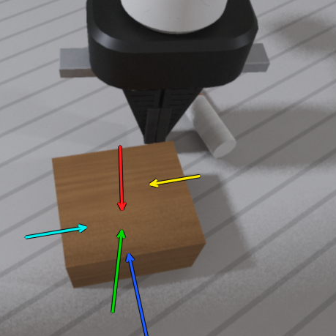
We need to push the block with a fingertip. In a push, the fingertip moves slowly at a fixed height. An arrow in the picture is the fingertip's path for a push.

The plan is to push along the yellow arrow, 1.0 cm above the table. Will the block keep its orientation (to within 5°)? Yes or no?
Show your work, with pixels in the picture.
The push goes from (199, 176) to (150, 184).
In the picture, it goes mostly left.
The center of mass is at (123, 214). Projected to the push's height, it's at (123, 219).
The push's line passes above the center of mass.
Pushing left, above the center of mass, turns it counterclockwise.
Answer: No
